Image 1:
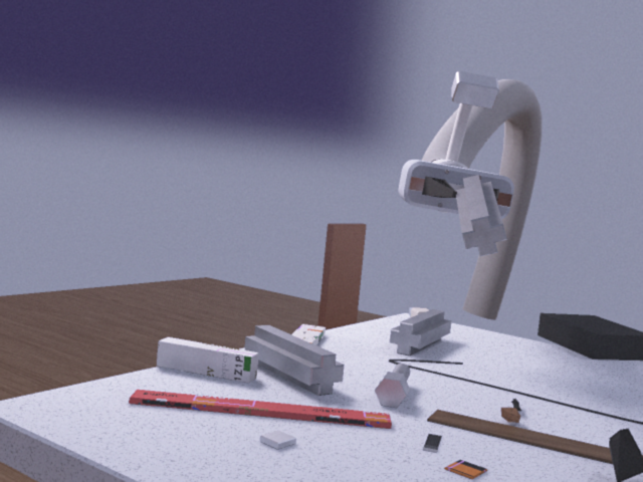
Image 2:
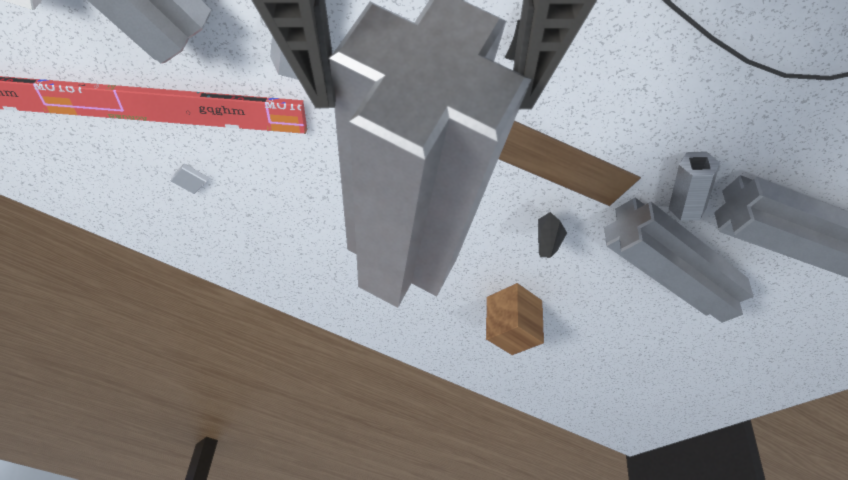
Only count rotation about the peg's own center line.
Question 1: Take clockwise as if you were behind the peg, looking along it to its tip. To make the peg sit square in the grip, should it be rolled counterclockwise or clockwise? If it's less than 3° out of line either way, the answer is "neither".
Counterclockwise

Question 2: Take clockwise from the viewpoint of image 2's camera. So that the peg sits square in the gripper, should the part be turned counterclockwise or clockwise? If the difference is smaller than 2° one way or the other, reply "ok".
Counterclockwise

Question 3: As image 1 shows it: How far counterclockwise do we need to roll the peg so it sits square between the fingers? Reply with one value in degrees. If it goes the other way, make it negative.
-27
